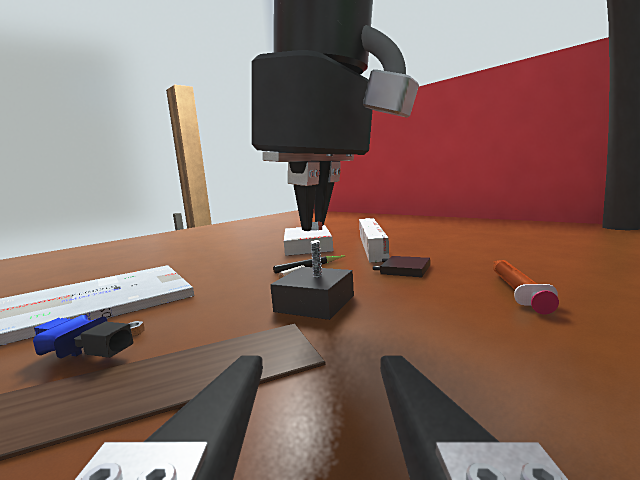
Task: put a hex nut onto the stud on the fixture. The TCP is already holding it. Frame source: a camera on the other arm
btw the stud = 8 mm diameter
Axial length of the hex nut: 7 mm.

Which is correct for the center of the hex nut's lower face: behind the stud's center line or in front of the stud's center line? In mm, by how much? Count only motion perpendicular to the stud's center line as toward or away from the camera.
Unclear from this view: probably between 12.0 mm in front and 6.0 mm behind. I'd look again from closer, or from another side.
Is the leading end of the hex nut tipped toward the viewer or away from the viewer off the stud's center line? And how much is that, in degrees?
toward, 10°
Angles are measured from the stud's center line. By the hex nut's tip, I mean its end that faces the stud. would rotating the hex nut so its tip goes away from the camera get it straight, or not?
yes
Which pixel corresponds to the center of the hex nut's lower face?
[313, 230]
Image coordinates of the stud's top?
[315, 241]
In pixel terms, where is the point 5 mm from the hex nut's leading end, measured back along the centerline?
[313, 224]
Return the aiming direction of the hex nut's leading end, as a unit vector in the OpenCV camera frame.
[0.05, 1.00, 0.02]
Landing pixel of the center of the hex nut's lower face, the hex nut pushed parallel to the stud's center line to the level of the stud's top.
[314, 242]
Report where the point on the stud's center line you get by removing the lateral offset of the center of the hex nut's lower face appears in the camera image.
[314, 229]
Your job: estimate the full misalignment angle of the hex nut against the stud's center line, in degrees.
10°
